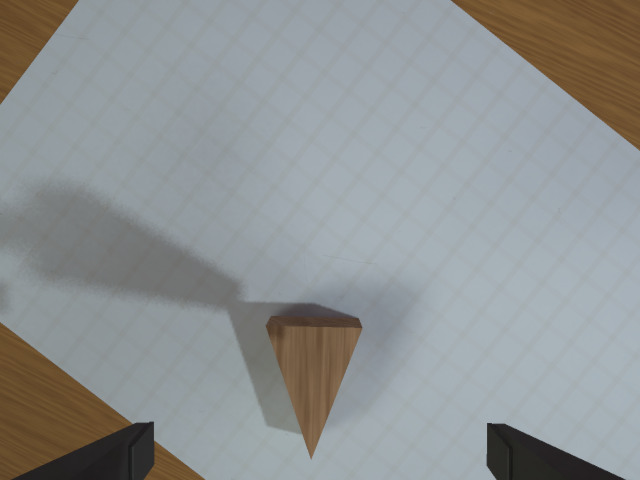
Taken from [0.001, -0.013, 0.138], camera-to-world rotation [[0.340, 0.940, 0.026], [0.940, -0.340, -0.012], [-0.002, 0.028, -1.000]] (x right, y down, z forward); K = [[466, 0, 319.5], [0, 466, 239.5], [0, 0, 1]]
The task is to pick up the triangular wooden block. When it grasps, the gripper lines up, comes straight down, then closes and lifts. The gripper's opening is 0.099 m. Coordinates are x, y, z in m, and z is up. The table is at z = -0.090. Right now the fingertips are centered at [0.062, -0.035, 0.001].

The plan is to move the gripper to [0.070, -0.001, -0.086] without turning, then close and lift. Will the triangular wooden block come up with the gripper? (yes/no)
no

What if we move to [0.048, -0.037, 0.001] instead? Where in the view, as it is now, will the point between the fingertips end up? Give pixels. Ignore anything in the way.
[298, 403]

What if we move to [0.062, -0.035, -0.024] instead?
[320, 410]

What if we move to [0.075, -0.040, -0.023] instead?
[319, 452]

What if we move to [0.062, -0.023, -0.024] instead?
[350, 400]
